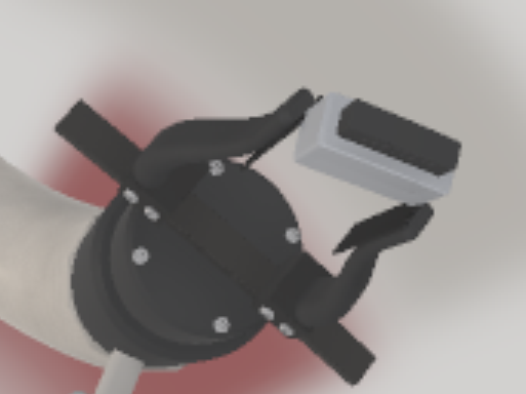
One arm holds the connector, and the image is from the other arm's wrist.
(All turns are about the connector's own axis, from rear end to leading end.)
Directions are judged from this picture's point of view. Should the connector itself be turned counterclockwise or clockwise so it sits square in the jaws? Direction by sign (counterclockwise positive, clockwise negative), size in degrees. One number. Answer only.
-25
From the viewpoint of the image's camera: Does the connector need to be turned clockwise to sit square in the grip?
Yes
